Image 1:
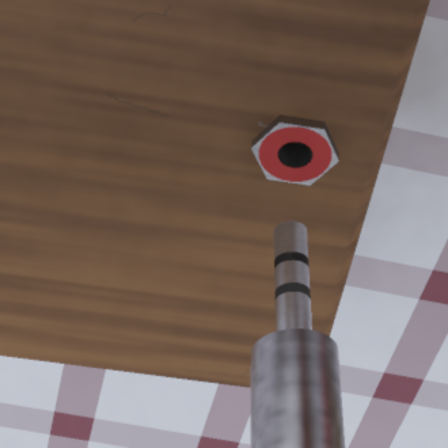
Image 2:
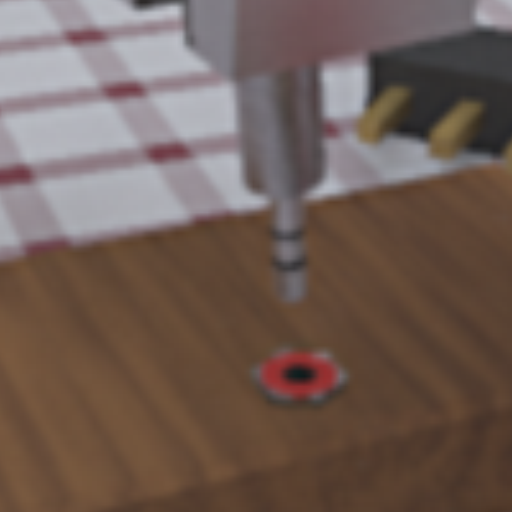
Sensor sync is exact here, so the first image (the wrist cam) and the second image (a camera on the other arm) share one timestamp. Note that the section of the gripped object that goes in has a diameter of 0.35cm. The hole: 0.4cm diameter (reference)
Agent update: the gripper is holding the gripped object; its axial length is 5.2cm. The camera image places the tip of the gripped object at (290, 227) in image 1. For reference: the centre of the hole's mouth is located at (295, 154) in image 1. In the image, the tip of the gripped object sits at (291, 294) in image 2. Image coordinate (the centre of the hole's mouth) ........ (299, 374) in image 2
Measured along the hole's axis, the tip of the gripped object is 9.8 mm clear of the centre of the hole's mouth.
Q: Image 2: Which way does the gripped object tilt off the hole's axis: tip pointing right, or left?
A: right
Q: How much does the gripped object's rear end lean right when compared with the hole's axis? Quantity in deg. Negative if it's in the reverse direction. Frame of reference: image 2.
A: -4
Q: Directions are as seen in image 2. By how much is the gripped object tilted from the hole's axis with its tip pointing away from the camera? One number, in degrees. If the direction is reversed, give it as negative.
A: 7
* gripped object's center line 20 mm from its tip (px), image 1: (296, 415)
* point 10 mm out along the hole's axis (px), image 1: (292, 221)
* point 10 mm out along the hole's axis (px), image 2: (301, 290)
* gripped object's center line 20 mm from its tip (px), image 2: (280, 118)
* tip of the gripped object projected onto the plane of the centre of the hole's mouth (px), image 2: (289, 376)
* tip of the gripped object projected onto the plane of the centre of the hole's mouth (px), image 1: (293, 161)
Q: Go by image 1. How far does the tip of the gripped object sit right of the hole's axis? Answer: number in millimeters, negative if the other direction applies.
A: -0.2
